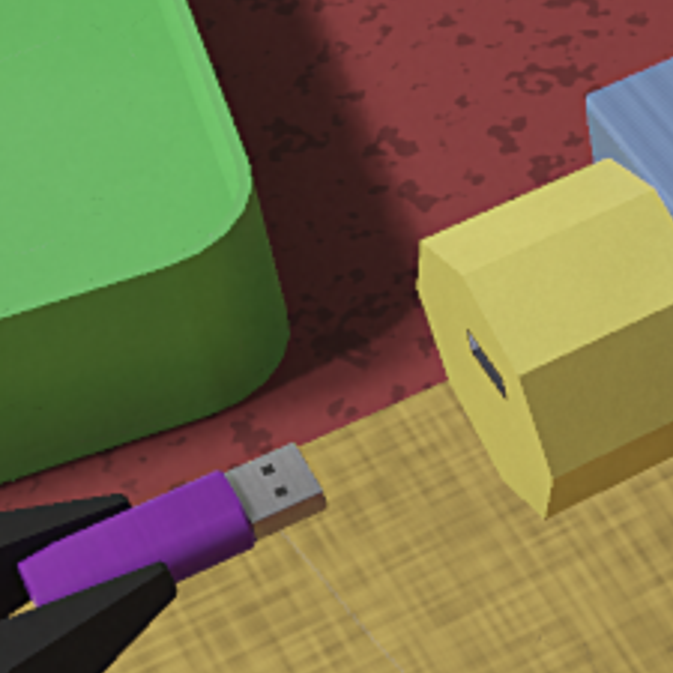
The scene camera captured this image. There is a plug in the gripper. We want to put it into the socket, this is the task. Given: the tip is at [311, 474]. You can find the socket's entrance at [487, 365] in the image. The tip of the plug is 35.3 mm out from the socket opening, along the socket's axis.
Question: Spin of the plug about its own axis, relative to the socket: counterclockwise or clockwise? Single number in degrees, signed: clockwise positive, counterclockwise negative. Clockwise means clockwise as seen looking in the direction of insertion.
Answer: -2
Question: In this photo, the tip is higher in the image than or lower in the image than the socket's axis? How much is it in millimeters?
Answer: Lower, 4 mm
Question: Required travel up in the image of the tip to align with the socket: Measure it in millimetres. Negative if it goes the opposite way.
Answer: +4
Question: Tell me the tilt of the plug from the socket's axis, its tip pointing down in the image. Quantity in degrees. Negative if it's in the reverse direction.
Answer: +1
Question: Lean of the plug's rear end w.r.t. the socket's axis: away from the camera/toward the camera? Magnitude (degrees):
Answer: Away, 1 degree
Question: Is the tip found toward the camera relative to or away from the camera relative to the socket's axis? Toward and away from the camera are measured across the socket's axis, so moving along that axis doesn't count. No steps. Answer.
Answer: Toward
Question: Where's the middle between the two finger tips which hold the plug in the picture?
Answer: [152, 542]
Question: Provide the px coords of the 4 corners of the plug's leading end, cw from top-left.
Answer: [294, 440], [324, 490], [329, 509], [299, 460]
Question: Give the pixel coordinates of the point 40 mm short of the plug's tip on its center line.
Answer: [62, 587]
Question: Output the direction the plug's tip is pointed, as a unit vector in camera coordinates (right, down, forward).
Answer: [0.85, -0.37, 0.37]
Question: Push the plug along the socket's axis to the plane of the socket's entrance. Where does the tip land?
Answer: [516, 378]
